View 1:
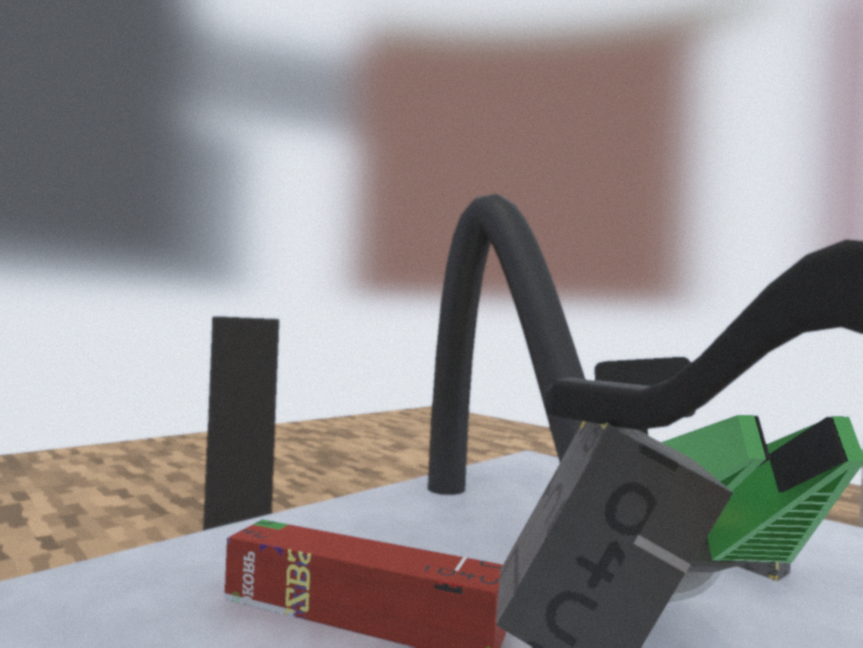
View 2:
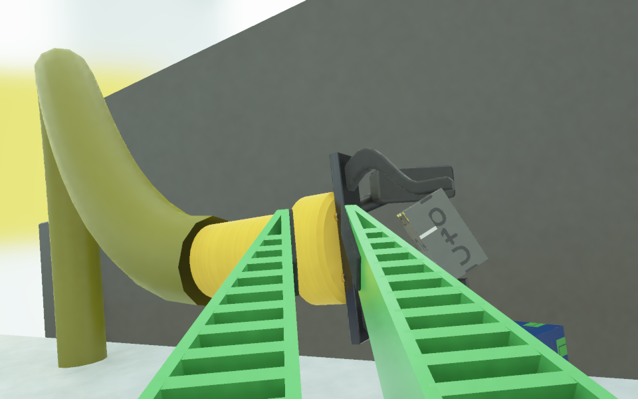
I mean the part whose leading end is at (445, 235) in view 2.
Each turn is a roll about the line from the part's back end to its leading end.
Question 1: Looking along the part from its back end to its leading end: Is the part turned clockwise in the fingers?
Yes
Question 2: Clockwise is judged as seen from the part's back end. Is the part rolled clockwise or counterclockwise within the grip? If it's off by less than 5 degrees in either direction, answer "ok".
Clockwise
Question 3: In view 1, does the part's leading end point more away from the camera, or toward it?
Away
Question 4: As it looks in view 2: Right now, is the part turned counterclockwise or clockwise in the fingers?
Counterclockwise
